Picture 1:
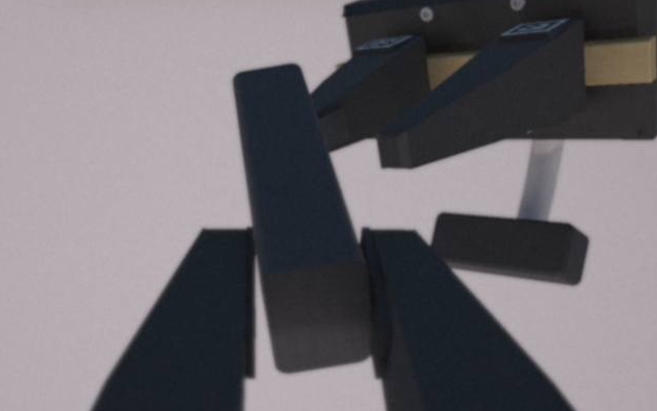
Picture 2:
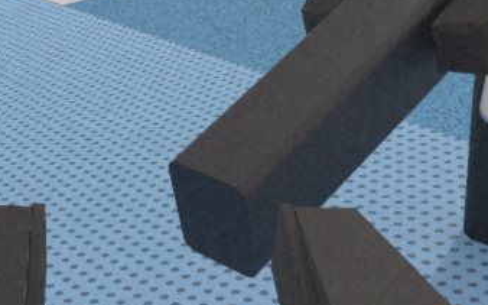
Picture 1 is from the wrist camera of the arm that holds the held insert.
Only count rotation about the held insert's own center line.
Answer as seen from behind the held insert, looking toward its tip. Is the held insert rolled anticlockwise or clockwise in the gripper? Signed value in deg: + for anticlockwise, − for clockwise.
9

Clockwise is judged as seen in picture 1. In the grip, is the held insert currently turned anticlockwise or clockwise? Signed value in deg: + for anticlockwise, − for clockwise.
9

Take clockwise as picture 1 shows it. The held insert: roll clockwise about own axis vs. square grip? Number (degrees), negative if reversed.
-9

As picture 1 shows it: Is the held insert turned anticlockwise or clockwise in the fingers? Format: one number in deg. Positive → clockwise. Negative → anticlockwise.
-9
